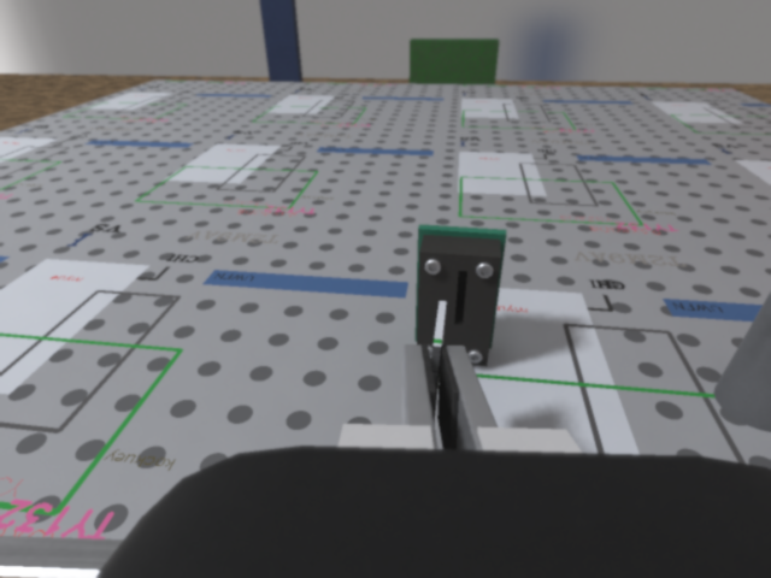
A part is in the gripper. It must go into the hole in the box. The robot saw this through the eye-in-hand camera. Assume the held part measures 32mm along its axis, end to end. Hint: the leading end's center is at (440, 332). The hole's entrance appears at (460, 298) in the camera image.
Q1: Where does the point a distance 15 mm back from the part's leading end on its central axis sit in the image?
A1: (436, 363)
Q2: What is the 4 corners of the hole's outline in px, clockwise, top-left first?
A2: (458, 270), (467, 271), (462, 325), (454, 324)
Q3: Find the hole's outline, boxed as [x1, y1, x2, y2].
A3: [454, 270, 467, 325]
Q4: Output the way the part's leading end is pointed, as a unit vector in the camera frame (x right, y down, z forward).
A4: [0.17, -0.53, 0.83]
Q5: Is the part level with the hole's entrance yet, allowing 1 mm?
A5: no
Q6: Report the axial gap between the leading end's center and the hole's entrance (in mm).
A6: 40.3
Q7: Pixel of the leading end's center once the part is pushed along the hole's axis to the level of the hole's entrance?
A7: (448, 269)
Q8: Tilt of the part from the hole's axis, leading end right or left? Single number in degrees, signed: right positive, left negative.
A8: 0.0
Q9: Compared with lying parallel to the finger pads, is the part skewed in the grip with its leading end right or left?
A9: right
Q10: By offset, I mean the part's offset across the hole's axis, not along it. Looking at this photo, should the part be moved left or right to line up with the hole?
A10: It should be moved right.
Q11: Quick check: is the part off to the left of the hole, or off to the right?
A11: It's off to the left.
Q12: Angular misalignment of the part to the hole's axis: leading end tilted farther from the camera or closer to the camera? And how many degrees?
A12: 0.0°
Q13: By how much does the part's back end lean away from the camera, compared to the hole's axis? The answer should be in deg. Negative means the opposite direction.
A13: 0.0
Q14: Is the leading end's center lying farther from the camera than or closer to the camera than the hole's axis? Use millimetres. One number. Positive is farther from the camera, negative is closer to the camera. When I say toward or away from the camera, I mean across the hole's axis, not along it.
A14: -13.0
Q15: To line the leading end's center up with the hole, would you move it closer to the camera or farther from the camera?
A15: farther
